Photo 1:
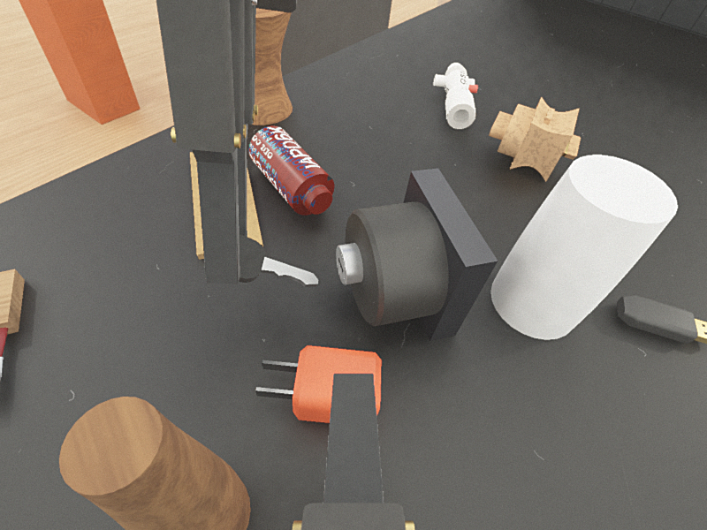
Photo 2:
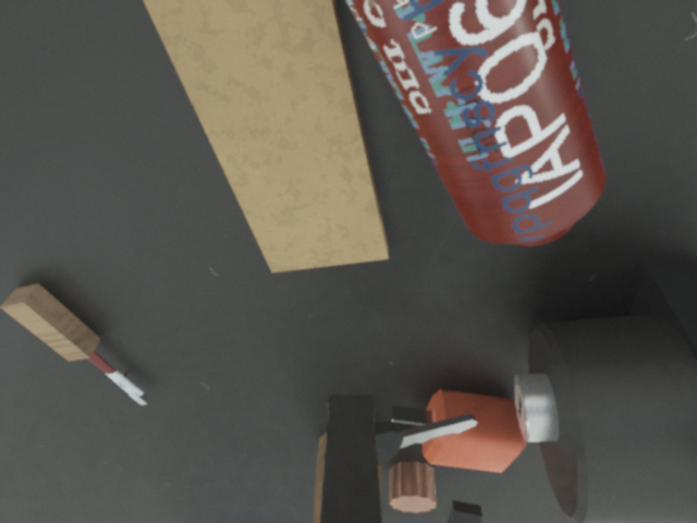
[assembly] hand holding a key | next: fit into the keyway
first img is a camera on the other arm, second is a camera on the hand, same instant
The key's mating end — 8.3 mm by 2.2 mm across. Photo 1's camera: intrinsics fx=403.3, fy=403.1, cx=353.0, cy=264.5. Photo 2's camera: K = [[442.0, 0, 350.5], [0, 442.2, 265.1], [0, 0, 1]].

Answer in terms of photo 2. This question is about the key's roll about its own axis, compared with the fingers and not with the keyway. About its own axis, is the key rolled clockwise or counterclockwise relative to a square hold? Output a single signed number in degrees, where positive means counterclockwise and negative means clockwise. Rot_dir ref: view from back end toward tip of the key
-22
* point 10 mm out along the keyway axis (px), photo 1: [321, 268]
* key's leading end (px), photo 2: [474, 420]
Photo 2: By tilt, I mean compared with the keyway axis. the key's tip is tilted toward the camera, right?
no
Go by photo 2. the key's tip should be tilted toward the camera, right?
yes
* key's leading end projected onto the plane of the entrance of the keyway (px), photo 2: [518, 419]
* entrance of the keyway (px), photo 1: [340, 265]
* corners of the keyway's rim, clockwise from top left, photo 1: [338, 256], [343, 270], [342, 273], [338, 260]
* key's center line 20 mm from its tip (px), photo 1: [277, 270]
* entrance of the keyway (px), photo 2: [520, 407]
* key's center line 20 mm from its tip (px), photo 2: [420, 435]
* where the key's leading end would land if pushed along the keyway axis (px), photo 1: [345, 278]
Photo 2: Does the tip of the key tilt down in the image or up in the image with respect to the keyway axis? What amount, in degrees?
10° up
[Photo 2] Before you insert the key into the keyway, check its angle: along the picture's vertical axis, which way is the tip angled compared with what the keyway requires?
Up
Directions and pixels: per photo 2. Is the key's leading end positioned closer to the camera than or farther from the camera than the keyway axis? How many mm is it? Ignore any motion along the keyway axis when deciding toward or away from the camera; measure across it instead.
7 mm farther
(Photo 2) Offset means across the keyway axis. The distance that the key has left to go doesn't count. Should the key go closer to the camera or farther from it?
Closer
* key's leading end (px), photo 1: [317, 283]
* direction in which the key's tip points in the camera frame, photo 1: [0.90, 0.32, 0.30]
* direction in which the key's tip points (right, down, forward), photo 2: [0.95, -0.12, 0.30]
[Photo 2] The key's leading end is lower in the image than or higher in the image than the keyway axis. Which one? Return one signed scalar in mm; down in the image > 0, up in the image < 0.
3
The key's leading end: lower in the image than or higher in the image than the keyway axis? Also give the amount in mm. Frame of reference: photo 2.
3 mm lower
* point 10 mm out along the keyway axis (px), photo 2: [486, 409]
